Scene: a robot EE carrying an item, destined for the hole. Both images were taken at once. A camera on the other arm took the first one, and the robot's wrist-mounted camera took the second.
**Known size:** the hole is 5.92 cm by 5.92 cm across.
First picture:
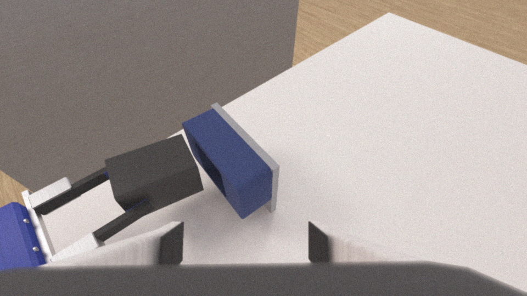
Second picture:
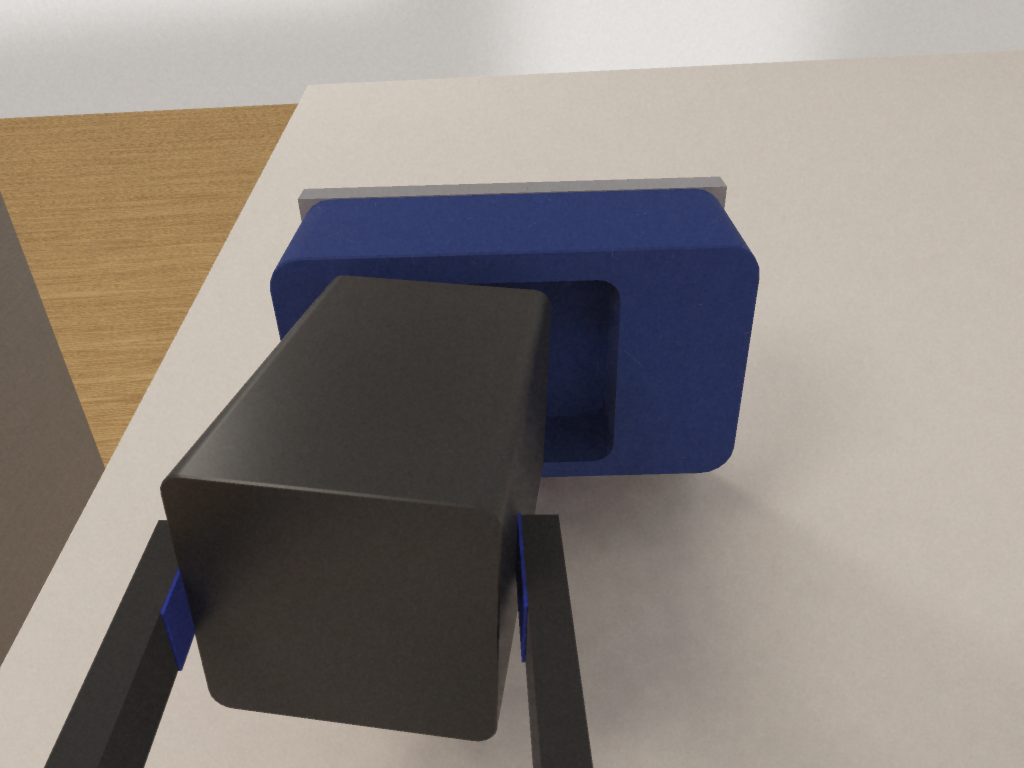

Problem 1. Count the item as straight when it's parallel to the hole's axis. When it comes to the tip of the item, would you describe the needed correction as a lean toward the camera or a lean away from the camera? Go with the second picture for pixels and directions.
Toward

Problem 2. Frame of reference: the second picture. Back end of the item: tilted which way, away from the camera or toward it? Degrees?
Toward the camera, 2°

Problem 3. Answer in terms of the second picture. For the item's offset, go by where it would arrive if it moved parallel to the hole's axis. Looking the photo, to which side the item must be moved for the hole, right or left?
Right

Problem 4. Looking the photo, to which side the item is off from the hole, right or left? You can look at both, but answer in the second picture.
Left

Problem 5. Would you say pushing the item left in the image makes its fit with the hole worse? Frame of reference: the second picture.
Yes

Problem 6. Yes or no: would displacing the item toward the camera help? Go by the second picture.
No

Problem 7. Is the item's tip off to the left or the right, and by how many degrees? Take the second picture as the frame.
The right, 8°

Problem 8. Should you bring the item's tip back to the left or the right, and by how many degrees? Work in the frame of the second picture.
The left, 8°

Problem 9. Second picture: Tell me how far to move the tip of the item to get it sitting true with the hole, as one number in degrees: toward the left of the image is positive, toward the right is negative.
8°

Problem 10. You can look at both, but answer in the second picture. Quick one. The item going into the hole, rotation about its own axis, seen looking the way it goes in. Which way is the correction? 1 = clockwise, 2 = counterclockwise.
2

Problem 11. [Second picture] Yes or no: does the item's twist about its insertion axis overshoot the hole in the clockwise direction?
Yes
